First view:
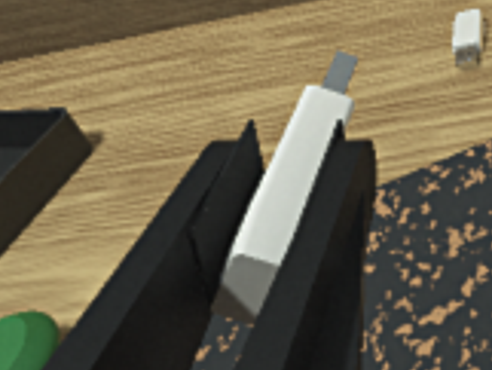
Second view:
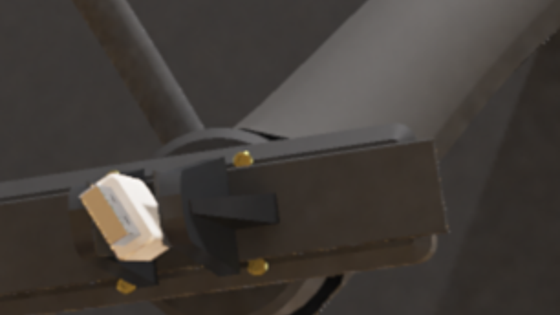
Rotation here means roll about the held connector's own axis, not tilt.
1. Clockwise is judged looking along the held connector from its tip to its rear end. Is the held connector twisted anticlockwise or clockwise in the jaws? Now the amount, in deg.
26° anticlockwise
